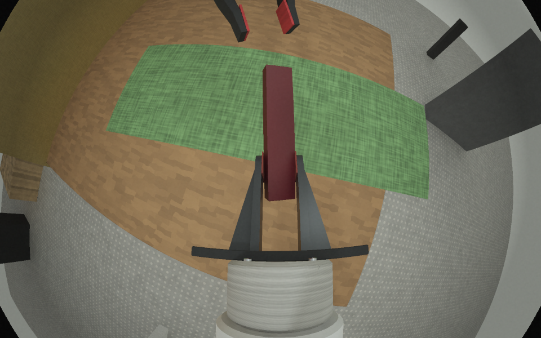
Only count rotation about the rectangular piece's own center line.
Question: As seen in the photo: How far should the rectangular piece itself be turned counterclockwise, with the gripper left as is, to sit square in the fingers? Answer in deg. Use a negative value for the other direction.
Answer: 19
